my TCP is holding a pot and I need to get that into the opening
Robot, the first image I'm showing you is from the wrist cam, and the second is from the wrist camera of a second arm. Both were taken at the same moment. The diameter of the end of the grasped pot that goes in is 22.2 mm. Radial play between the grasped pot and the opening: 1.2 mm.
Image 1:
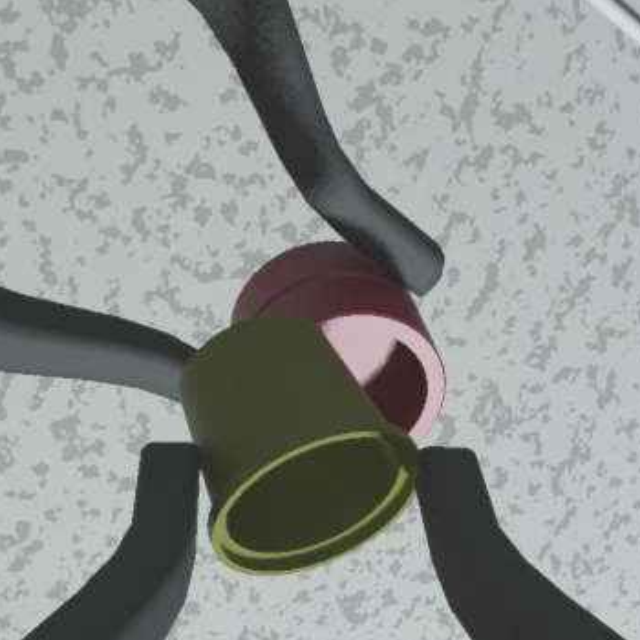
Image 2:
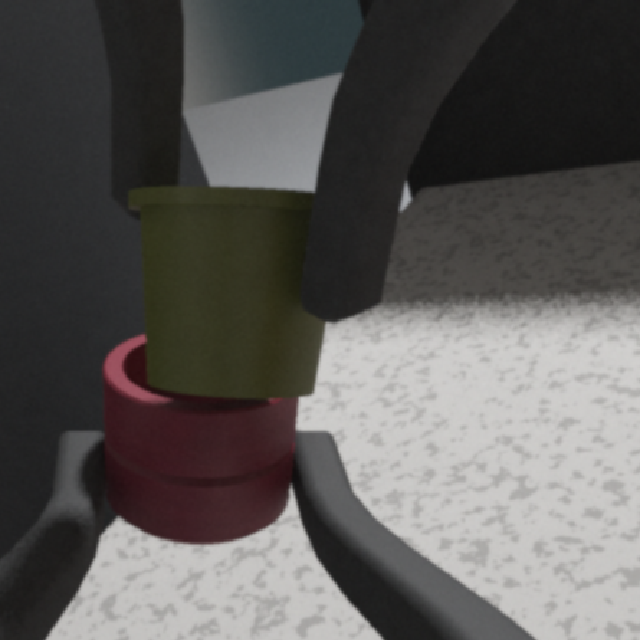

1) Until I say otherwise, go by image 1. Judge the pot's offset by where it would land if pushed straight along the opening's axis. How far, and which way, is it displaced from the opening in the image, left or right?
11.8 mm left

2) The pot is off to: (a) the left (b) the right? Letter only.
a

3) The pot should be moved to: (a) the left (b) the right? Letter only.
b

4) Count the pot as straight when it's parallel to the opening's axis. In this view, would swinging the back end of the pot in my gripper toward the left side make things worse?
No

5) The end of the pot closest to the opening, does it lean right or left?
It leans left.

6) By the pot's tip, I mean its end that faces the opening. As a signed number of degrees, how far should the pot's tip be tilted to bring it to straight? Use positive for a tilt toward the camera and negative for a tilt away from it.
-17.7°

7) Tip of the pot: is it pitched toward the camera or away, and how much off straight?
Toward, 17.7°

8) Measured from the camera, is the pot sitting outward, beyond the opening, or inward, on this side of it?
Inward

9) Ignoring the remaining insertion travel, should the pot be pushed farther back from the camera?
Yes.
